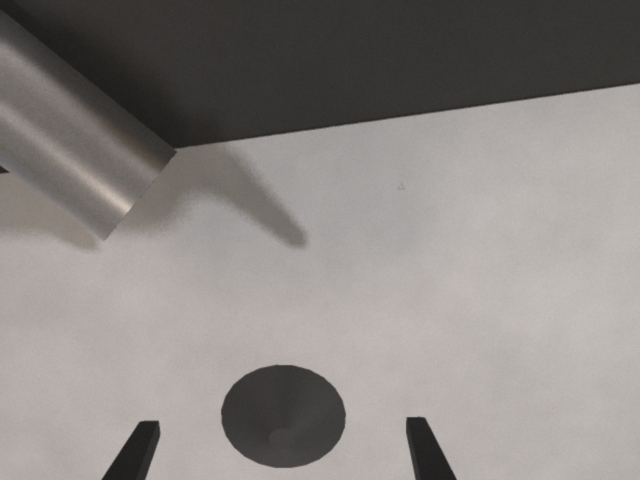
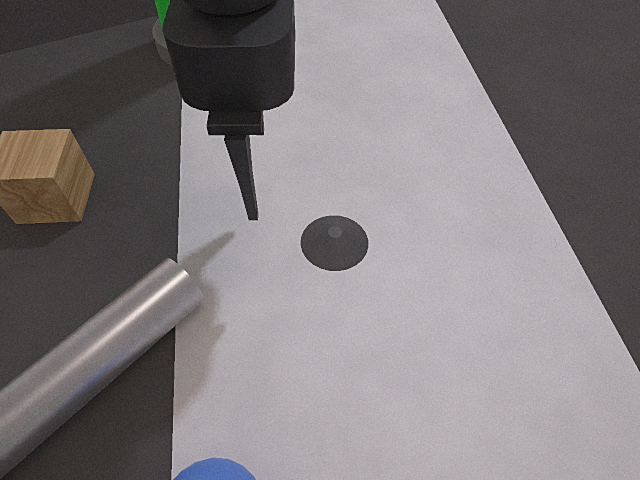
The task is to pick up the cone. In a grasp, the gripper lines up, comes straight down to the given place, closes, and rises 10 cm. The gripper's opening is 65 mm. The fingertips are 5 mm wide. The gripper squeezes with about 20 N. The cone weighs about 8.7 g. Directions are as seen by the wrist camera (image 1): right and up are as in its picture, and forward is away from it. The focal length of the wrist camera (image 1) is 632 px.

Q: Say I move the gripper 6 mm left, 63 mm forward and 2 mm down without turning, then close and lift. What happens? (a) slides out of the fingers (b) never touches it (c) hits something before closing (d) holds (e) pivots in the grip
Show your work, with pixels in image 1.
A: Open fingertips: [187, 382] and [366, 379]
Their height above the table: 10 mm
Way in: clear.
Between the pads: nothing. They close 8 mm short of it.
Answer: b
